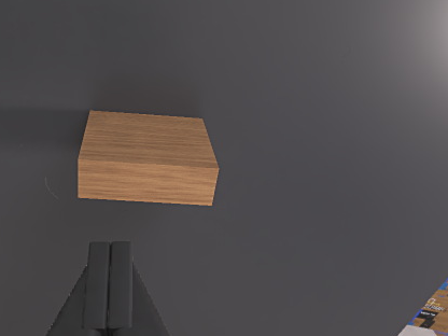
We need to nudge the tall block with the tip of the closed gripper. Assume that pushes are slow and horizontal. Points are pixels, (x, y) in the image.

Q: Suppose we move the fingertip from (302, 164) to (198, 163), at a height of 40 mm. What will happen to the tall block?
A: It slides along with almost no turn.
